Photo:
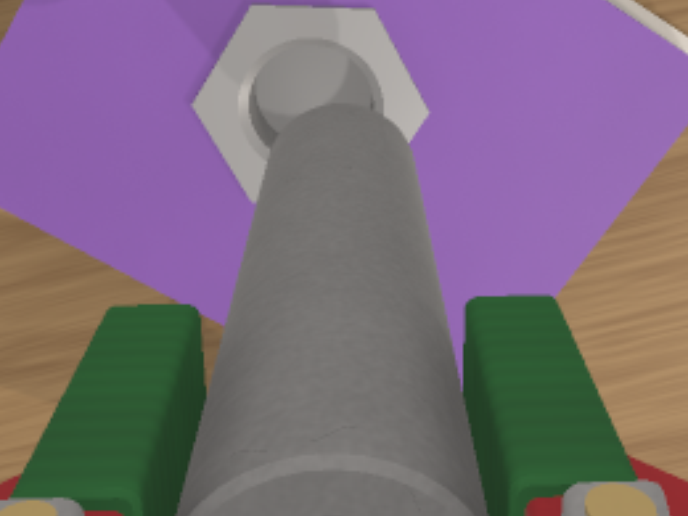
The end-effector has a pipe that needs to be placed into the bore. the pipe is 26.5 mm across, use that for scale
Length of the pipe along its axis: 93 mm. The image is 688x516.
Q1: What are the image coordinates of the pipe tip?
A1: (341, 174)
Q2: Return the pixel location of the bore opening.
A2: (311, 109)
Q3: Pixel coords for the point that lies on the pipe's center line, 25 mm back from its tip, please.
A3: (339, 233)
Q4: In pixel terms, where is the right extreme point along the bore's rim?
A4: (373, 115)
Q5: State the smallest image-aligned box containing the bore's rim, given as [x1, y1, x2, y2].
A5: [248, 47, 373, 167]
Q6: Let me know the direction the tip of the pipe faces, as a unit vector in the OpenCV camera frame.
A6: [-0.03, -0.29, 0.96]
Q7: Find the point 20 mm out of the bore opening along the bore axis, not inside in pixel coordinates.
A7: (305, 140)
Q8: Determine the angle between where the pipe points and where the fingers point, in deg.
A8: 0
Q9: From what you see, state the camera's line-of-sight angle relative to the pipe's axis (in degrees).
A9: 21
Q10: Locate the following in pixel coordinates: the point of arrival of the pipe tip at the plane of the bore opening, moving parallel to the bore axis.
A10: (343, 118)
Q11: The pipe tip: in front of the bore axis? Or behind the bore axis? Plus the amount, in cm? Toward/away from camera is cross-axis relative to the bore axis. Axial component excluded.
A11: 0.1 cm behind
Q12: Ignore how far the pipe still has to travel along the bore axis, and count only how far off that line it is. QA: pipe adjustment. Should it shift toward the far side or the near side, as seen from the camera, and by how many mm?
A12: Near side, 1 mm
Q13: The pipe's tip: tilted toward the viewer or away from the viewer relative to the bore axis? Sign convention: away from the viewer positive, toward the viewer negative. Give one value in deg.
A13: 1
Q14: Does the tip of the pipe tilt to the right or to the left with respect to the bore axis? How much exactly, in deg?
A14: 0 deg
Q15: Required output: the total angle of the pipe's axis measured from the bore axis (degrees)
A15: 1
